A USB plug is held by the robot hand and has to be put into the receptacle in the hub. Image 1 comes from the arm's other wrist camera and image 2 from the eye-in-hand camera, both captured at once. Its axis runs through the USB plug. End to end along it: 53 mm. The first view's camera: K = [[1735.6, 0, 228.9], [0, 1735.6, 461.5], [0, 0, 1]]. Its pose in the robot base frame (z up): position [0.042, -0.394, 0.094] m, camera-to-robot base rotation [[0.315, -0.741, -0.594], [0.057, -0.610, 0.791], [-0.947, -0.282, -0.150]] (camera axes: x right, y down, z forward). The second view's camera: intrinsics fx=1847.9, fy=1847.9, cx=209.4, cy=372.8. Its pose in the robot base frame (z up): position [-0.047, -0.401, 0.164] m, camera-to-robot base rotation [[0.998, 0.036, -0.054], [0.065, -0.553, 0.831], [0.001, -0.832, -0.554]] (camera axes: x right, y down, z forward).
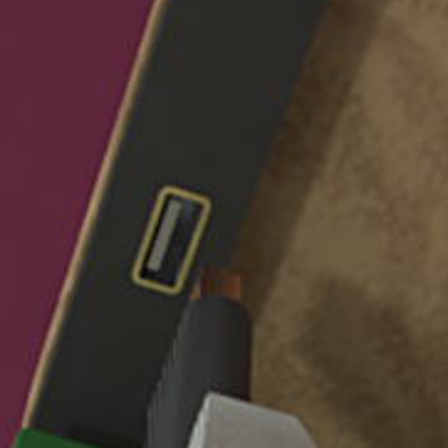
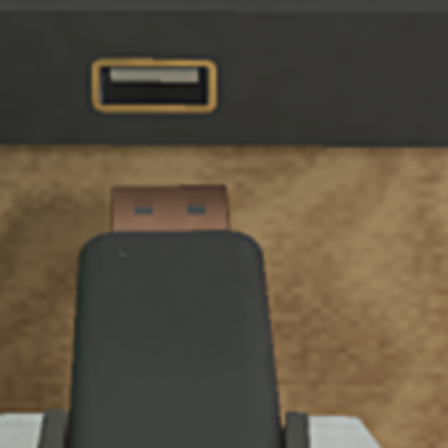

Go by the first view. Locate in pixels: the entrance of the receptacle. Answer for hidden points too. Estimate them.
(170, 241)
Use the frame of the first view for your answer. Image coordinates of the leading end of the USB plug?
(204, 314)
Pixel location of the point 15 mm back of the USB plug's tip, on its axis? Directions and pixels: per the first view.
(199, 381)
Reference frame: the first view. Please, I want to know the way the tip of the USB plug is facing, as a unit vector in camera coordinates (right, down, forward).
[0.03, -0.54, 0.84]
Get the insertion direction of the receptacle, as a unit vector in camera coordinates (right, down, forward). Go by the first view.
[0.04, -0.57, 0.82]
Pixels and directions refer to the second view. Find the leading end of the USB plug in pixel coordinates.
(169, 203)
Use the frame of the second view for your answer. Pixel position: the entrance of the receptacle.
(154, 85)
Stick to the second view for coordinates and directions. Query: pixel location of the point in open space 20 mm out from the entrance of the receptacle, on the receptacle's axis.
(146, 168)
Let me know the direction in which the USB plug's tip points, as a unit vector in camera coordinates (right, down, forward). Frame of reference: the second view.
[-0.03, -0.55, 0.83]
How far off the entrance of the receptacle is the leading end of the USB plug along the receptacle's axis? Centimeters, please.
1.9 cm
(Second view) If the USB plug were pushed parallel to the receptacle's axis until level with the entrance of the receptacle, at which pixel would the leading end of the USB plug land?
(174, 123)
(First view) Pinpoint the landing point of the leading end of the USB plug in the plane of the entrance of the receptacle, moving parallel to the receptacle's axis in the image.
(213, 236)
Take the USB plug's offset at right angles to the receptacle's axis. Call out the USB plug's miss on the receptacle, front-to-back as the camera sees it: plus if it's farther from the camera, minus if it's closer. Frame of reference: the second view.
+4 mm
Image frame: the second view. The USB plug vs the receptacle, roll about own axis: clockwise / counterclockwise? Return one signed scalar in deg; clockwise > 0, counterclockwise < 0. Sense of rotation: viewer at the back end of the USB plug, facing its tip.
0
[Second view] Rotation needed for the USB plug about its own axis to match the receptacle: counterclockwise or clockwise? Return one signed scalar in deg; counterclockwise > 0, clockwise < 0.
0
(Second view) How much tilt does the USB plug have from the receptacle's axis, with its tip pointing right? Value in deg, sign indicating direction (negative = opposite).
-2
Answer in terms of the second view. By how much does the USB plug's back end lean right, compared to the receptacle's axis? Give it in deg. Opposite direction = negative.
2
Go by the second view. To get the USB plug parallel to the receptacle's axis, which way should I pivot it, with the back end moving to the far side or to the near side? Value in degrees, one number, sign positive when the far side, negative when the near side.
0
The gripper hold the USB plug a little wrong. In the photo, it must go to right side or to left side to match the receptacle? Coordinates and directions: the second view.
Left side
